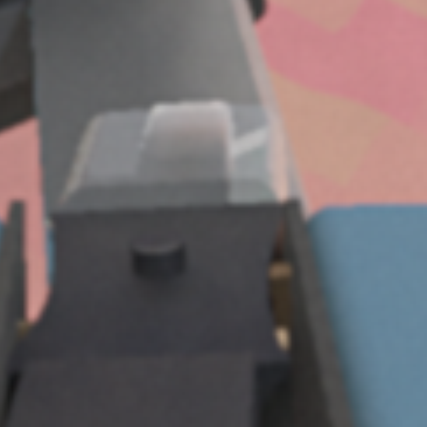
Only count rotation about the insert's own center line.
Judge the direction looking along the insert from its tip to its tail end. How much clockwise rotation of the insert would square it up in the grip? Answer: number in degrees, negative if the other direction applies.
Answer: -4

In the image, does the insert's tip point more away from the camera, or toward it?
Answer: away
